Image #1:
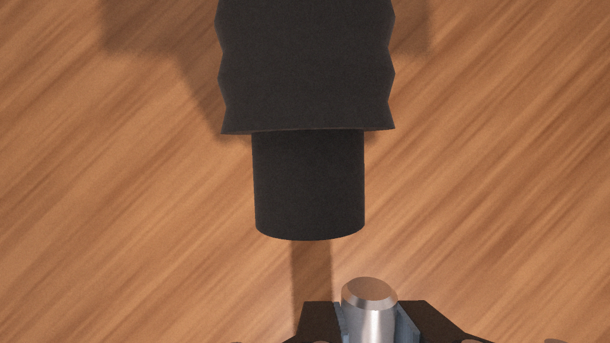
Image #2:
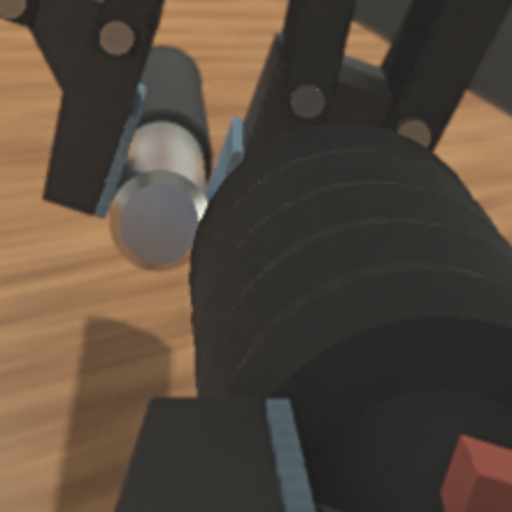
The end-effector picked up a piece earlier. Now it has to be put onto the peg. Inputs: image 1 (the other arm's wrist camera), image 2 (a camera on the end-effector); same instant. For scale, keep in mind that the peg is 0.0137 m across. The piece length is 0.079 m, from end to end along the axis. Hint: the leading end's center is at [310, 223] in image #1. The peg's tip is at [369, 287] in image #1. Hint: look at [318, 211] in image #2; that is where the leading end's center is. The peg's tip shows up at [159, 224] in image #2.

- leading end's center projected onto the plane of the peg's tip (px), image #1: [309, 324]
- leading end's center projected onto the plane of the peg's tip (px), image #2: [297, 165]
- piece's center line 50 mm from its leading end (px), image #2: [410, 460]
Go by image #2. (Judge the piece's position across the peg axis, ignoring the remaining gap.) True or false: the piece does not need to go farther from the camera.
False
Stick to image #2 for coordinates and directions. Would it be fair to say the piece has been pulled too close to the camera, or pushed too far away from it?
pulled
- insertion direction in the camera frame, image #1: [0.00, 0.99, 0.17]
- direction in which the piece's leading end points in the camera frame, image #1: [0.03, 0.99, 0.10]
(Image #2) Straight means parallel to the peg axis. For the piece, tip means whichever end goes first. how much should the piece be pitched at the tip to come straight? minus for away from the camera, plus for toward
-4°
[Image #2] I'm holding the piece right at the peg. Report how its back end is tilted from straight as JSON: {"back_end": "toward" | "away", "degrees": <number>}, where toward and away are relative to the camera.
{"back_end": "away", "degrees": 4}
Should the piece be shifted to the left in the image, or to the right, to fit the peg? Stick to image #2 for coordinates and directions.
It should be shifted to the left.
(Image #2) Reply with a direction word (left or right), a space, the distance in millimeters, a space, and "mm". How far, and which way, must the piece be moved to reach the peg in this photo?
left 19.7 mm
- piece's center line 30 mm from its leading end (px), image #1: [305, 60]
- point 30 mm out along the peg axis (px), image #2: [157, 307]
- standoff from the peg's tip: 21.3 mm
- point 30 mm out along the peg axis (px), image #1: [374, 167]
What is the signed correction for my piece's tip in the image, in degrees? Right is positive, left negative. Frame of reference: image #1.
-2°
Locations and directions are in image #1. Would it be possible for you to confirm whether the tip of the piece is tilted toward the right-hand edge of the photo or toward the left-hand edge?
It is tilted toward the right-hand edge.
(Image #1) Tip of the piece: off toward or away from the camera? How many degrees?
Toward, 4°
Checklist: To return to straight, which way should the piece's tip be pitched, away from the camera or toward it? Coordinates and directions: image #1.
The tip should be pitched 4° away from the camera.
